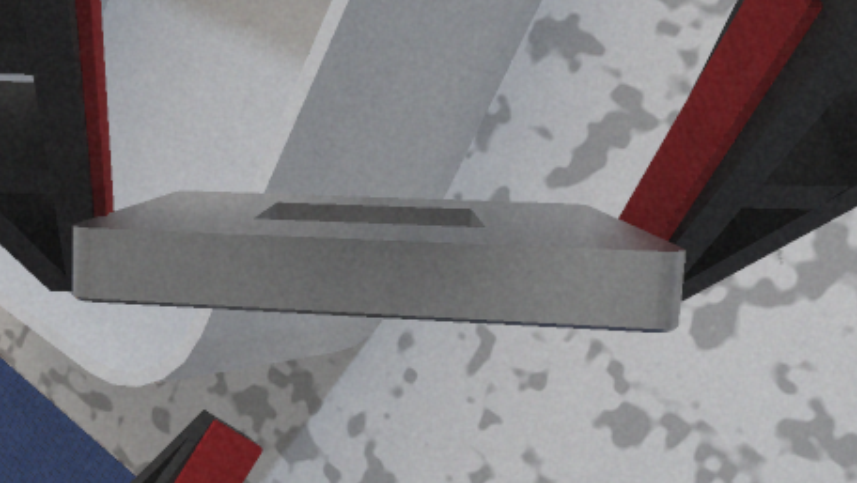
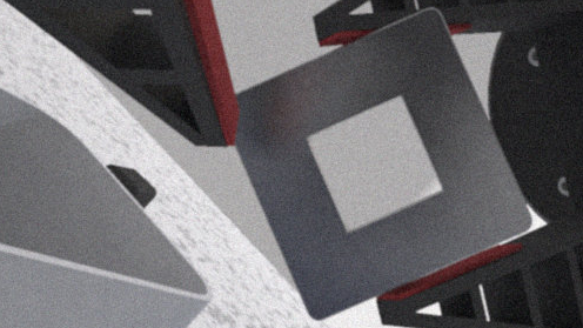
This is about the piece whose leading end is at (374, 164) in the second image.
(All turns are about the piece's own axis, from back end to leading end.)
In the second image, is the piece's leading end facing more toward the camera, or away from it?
Toward

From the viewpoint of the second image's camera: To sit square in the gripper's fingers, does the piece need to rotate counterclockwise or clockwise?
Clockwise

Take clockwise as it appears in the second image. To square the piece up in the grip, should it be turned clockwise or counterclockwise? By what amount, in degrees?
Clockwise, 11°

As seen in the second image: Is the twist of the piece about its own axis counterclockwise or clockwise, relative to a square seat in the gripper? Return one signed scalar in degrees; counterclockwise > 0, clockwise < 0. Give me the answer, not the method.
11
